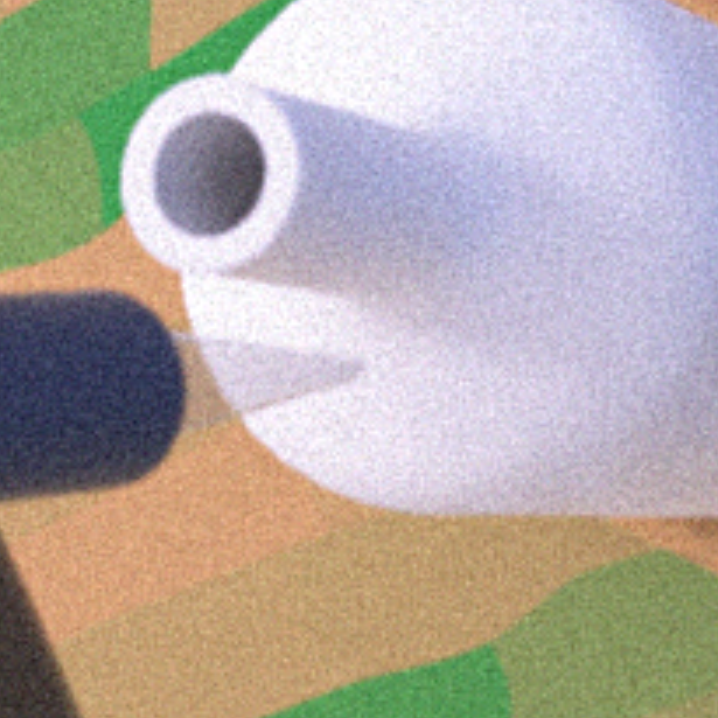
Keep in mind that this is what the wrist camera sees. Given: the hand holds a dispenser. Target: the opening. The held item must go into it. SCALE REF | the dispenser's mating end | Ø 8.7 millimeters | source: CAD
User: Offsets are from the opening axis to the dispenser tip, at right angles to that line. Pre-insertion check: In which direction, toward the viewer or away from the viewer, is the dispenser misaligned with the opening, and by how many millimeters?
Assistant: Toward the viewer, 17.0 mm
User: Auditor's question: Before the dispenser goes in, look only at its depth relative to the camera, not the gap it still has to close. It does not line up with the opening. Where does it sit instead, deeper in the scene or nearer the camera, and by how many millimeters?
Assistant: Nearer the camera, 17.0 mm
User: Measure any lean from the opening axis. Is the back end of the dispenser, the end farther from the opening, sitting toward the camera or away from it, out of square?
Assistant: Away from it
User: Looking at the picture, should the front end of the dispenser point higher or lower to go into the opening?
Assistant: lower
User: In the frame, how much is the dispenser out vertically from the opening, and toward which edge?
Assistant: 12.7 mm, toward the bottom edge
